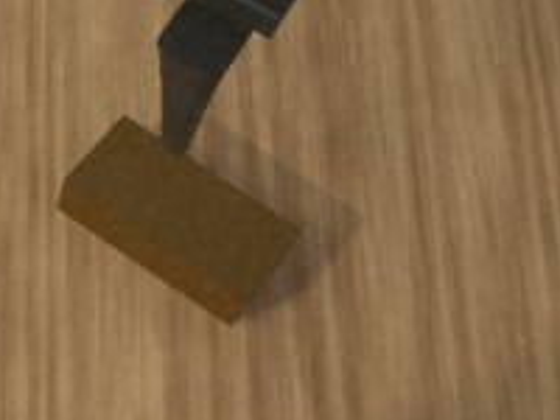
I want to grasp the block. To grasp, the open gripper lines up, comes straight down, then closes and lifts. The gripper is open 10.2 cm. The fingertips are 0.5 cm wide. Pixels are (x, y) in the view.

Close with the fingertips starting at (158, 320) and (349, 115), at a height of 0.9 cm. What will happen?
It's held firmly, and lifts cleanly.
